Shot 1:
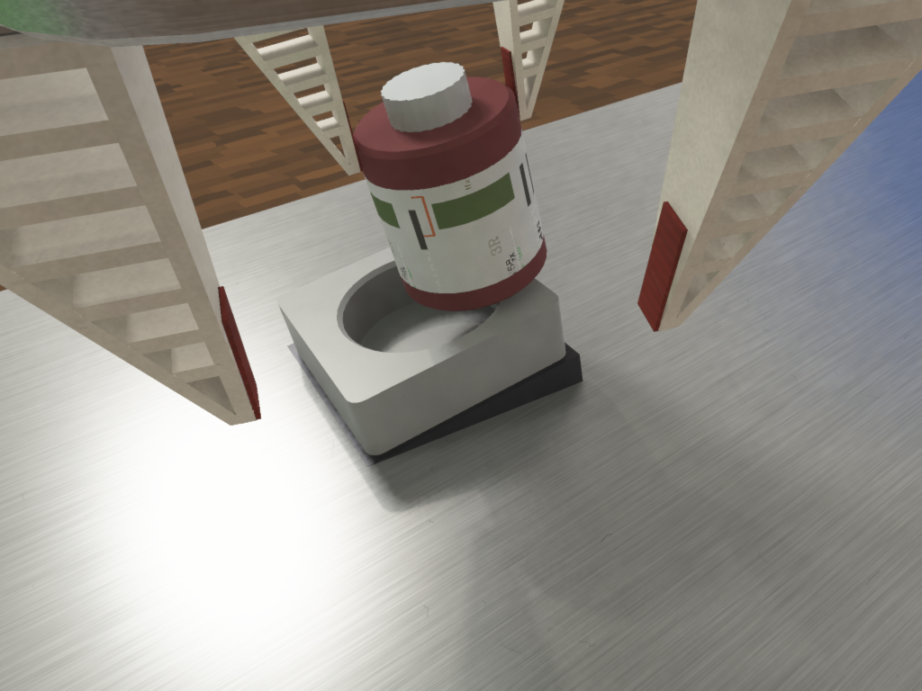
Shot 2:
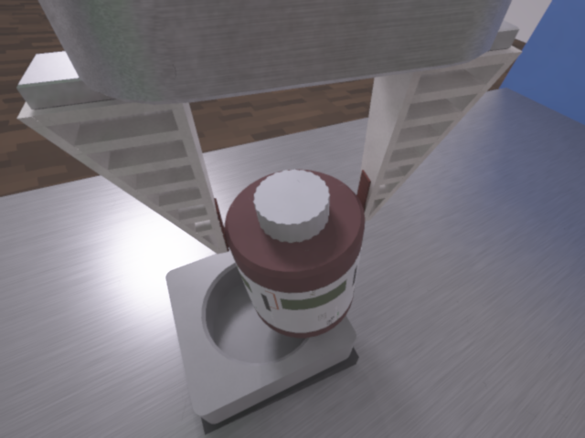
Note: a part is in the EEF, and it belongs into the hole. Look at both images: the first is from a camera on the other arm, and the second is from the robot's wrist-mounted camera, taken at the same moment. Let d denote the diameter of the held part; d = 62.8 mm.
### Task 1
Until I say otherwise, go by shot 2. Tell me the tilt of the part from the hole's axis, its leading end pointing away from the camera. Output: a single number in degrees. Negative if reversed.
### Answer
1
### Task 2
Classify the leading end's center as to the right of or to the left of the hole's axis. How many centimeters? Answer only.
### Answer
2.6 cm right
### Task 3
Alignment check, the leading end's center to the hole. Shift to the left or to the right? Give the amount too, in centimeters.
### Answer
2.6 cm left
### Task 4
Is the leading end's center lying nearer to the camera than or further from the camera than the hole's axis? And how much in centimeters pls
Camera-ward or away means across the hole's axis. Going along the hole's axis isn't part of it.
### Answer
0.5 cm further
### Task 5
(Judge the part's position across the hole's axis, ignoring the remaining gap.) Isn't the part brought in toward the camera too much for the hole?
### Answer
No
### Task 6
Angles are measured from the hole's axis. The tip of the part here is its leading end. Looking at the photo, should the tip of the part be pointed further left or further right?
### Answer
It should be pointed further left.
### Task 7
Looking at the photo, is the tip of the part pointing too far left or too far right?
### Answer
It's pointing too far right.
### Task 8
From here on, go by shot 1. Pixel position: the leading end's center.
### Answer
(475, 267)
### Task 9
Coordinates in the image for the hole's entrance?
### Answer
(419, 297)
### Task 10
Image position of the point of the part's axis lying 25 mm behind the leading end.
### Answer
(461, 218)
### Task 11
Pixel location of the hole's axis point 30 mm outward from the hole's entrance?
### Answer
(403, 237)
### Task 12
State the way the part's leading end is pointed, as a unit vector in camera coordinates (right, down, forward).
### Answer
[0.24, 0.74, 0.62]
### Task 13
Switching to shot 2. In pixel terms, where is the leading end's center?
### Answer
(302, 288)
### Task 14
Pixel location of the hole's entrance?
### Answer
(260, 304)
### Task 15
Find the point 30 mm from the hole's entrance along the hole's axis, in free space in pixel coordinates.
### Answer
(255, 279)
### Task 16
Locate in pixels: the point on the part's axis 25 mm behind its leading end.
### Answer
(299, 267)
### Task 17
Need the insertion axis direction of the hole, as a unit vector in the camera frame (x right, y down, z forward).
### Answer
[0.01, 0.64, 0.77]
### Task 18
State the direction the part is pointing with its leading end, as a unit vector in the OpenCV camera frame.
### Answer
[0.07, 0.62, 0.78]
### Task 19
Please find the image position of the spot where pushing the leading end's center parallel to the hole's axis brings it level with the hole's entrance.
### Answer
(302, 291)
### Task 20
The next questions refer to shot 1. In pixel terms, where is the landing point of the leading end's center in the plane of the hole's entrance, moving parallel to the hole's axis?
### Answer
(476, 275)
